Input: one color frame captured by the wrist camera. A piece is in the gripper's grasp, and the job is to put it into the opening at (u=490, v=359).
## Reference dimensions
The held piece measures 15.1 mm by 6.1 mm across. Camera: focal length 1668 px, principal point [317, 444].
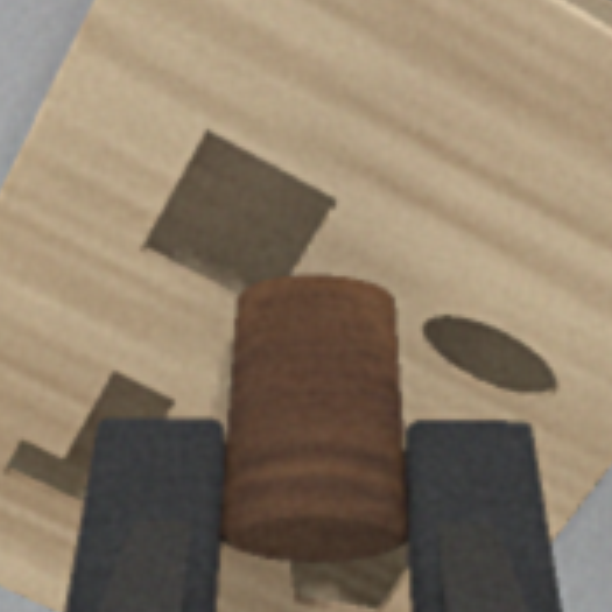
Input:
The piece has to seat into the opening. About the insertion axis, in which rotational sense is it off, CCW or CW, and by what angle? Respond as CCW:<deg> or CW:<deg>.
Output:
CCW:29
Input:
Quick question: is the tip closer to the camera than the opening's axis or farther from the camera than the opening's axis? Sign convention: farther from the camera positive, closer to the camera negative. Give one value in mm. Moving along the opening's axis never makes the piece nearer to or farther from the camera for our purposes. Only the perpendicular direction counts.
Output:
-9.6
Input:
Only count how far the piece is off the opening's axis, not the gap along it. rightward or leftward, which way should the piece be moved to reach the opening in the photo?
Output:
rightward
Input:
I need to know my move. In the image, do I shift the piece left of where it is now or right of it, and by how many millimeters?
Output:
Right of it, 16.7 mm
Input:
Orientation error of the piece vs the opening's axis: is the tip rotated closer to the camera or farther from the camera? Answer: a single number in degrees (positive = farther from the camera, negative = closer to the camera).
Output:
-8
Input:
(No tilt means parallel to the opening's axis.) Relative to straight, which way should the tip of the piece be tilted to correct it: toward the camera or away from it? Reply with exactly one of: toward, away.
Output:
away
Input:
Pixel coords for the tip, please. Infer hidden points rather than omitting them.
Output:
[316, 298]
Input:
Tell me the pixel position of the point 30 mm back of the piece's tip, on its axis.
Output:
[314, 498]
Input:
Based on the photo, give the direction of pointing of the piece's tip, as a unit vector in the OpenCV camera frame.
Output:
[0.00, -0.61, 0.79]
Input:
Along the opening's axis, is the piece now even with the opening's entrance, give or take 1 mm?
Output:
no
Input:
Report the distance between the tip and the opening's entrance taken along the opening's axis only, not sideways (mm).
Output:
4.5 mm
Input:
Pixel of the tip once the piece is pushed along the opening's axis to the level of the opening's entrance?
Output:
[317, 278]
